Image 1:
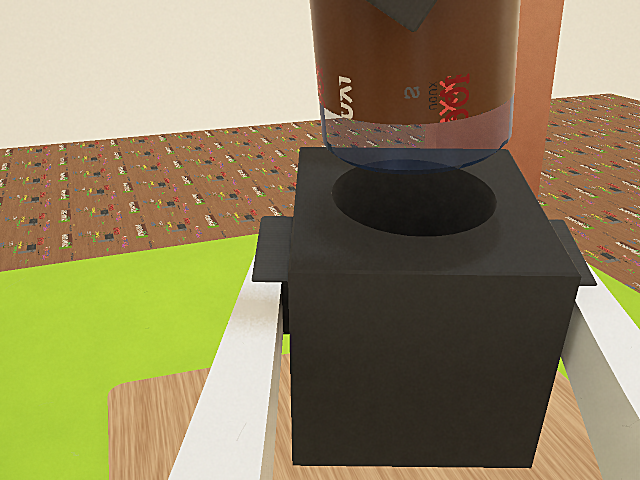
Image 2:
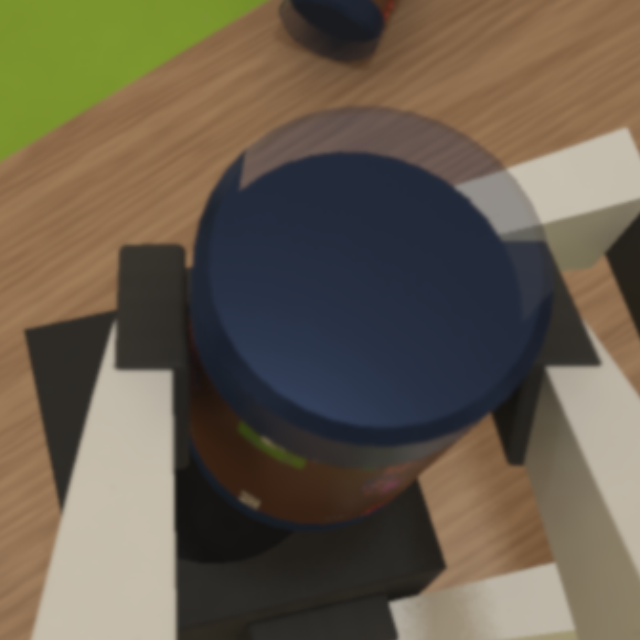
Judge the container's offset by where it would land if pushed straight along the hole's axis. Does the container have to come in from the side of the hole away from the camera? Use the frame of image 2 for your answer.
Yes
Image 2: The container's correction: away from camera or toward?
Toward the camera.
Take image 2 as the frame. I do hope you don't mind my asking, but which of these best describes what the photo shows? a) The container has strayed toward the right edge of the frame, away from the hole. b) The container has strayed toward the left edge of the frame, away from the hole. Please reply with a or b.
a
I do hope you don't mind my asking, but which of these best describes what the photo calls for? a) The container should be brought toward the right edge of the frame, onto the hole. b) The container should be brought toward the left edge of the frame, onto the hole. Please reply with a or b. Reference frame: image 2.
b
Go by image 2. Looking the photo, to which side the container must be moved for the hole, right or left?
Left
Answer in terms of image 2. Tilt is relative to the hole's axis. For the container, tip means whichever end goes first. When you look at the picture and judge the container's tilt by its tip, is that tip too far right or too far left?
The tip is too far left.
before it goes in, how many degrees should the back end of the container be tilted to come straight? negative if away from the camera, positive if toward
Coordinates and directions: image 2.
-5°
